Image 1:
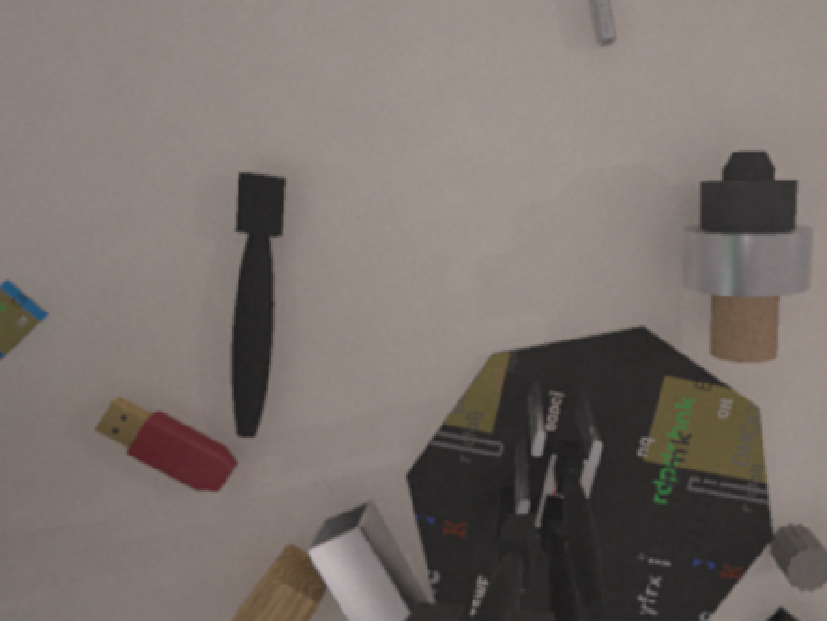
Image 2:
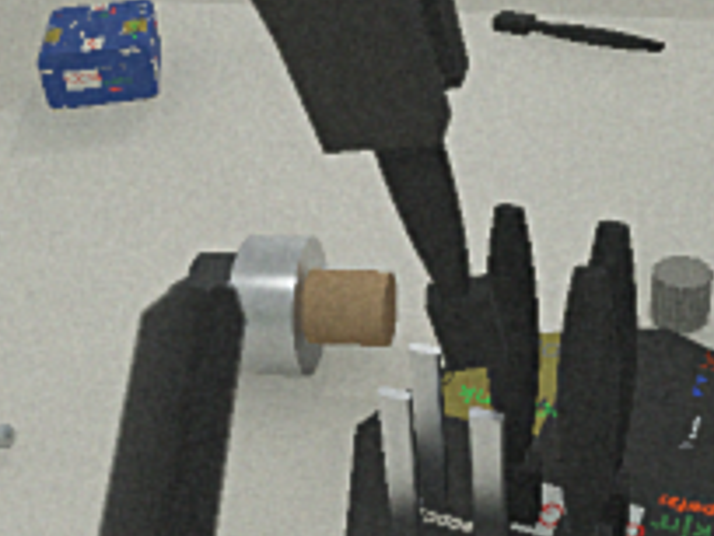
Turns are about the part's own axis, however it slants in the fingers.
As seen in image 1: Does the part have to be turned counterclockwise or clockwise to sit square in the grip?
Clockwise
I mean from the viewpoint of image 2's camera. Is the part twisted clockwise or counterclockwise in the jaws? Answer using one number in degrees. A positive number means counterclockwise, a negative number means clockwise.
8.9
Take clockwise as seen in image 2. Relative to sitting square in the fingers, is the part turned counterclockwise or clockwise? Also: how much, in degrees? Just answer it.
Counterclockwise, 8.9 degrees
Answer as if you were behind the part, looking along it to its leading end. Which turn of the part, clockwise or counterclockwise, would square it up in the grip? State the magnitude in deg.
Clockwise, 8.9 degrees
